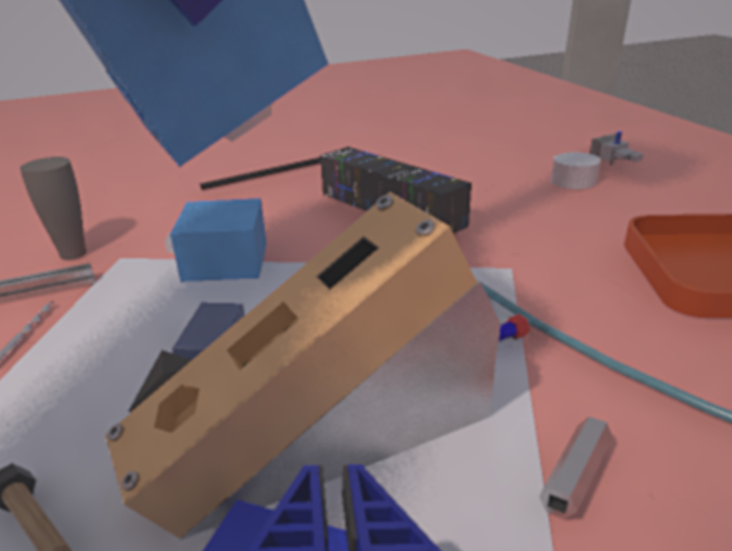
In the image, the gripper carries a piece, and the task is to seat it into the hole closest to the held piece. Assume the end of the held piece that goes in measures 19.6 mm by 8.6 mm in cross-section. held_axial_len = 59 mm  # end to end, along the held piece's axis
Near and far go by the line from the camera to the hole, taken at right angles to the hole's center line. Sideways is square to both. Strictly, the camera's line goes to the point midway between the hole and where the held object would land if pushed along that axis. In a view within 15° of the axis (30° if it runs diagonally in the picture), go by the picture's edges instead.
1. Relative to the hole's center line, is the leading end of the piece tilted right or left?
left

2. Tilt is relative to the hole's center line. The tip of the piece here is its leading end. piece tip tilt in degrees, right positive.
-6

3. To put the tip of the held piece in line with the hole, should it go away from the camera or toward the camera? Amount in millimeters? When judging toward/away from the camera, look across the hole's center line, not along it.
toward, 9.4 mm

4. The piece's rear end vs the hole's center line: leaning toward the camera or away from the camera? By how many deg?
toward, 7 deg

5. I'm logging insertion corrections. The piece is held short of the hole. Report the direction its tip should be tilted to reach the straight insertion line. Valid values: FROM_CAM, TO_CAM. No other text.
TO_CAM

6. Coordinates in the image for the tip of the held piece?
(247, 125)

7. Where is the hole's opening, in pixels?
(347, 262)

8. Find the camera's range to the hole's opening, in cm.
22.3 cm

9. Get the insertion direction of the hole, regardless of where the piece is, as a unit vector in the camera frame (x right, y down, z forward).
[0.48, 0.58, 0.65]

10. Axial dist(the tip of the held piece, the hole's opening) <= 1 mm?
no

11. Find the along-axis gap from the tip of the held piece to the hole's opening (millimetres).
56.6 mm

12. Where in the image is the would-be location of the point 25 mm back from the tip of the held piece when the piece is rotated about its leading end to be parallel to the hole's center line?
(196, 51)

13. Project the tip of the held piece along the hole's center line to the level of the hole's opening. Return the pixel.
(335, 252)

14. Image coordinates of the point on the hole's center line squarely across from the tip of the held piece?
(257, 132)
